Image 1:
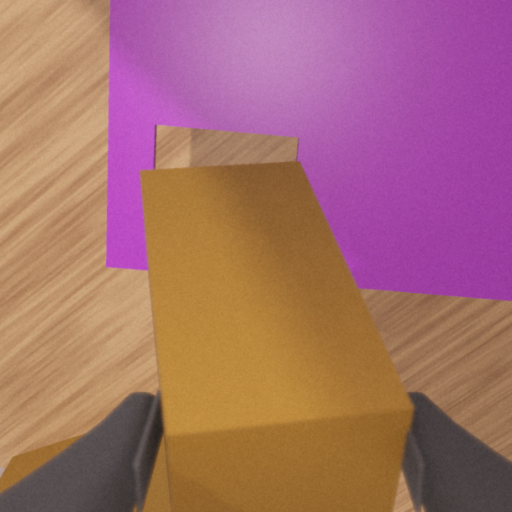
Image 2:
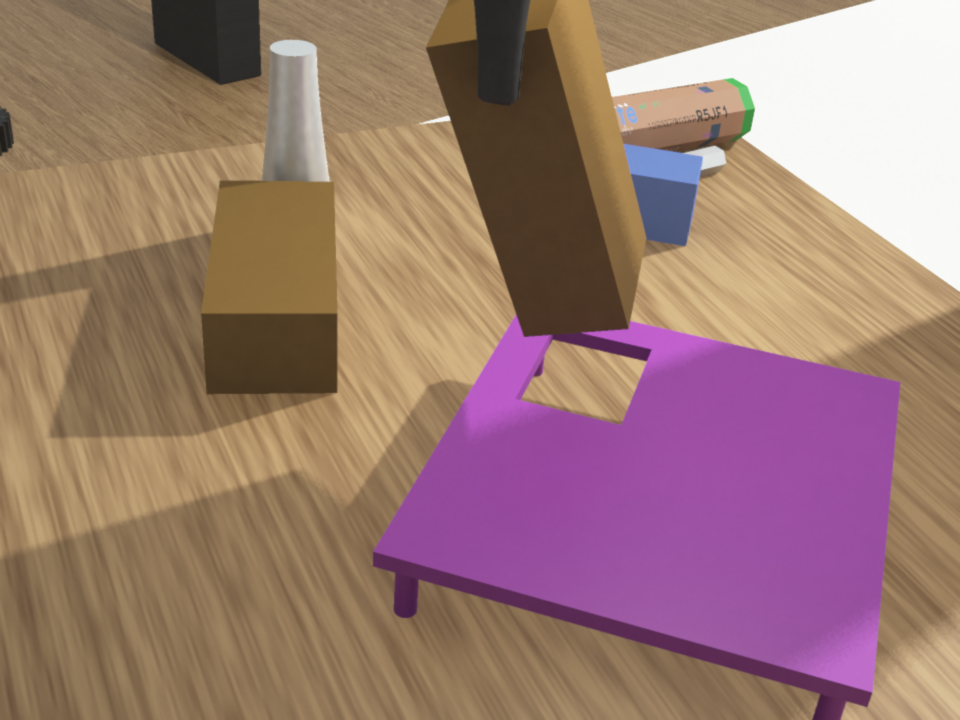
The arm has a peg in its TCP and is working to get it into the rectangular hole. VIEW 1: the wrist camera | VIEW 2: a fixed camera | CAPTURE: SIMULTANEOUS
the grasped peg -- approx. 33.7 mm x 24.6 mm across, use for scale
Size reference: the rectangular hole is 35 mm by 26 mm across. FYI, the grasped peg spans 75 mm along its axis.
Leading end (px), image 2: (586, 286)
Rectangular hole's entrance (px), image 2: (585, 373)
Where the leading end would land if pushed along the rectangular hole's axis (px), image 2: (575, 373)

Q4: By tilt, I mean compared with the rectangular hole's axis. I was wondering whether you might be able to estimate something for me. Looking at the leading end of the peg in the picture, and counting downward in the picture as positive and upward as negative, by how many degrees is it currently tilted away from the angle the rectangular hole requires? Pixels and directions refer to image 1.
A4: -18°

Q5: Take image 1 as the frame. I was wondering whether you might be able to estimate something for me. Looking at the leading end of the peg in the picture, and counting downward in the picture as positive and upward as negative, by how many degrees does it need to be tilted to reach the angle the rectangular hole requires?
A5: +18°
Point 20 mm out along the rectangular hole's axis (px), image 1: (218, 200)
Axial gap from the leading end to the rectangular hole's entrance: 0.025 m

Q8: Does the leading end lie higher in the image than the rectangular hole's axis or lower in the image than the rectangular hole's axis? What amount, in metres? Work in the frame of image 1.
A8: 0.003 m lower

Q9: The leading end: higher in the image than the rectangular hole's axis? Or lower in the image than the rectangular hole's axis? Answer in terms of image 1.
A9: Lower
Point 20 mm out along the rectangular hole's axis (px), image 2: (595, 304)
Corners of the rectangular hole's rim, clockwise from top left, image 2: (554, 326), (651, 349), (621, 424), (515, 398)
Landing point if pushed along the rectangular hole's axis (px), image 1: (227, 194)

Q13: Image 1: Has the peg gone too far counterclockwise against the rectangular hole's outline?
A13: Yes

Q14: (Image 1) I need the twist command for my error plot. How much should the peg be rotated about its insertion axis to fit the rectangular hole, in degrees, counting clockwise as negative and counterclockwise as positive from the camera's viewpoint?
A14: -5°
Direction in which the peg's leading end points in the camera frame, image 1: [-0.17, -0.61, 0.77]

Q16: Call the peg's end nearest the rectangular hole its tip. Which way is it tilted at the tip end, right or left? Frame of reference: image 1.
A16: left

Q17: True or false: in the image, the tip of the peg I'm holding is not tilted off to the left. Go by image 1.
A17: False
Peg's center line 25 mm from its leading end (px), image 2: (561, 199)
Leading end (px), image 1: (221, 216)
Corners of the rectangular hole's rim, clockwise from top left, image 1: (154, 124), (299, 137), (288, 241), (151, 229)

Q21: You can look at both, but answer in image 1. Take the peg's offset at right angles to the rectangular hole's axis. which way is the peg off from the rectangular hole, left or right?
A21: right

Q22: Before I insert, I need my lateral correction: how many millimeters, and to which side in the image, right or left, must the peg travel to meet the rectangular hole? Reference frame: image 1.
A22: 1 mm, left
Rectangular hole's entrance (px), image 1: (223, 184)
